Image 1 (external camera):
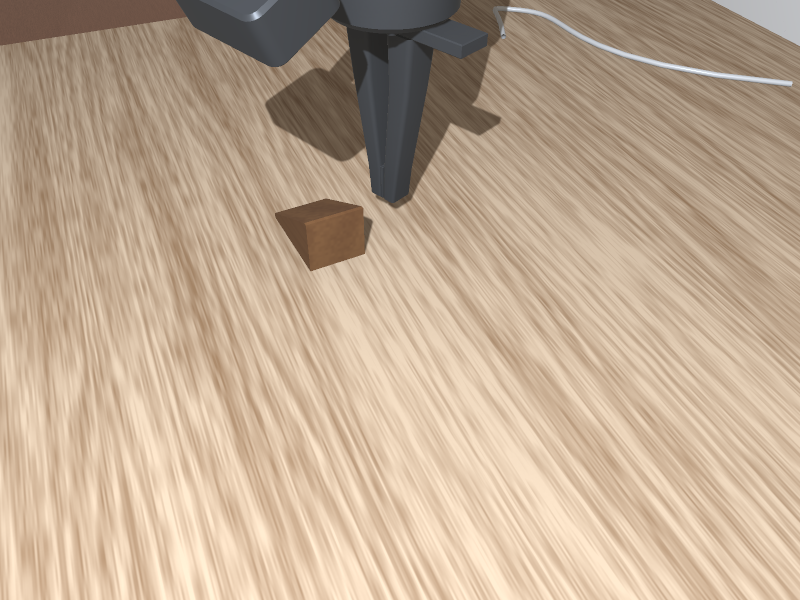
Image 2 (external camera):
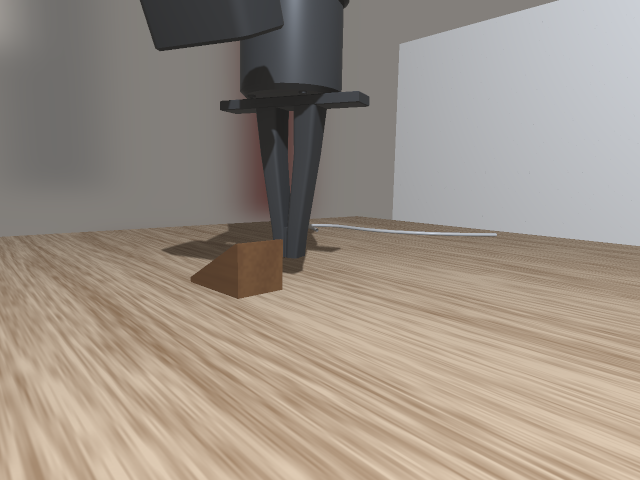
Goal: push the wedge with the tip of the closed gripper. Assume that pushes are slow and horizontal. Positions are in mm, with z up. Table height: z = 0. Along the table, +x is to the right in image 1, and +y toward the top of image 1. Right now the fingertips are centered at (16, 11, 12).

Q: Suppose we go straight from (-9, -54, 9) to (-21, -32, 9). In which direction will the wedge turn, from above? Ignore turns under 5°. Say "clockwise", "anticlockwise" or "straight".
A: clockwise
